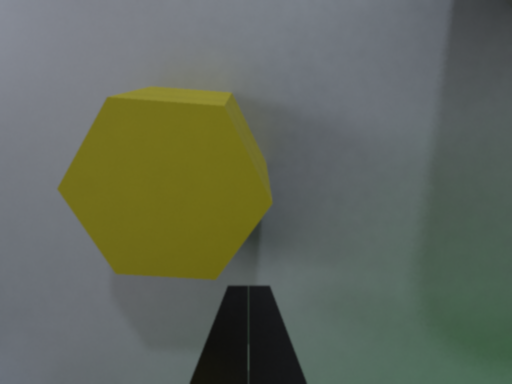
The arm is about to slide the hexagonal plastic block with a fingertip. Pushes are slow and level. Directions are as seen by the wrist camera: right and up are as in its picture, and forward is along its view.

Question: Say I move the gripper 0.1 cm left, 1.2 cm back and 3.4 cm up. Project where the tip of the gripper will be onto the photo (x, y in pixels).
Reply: [244, 200]

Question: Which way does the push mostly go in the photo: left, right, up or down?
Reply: up

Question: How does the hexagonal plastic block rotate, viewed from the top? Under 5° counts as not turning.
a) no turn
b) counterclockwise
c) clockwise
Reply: b

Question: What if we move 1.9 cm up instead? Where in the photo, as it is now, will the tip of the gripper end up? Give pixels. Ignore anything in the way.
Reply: [248, 243]

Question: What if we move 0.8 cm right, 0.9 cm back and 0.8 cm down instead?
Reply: [271, 327]
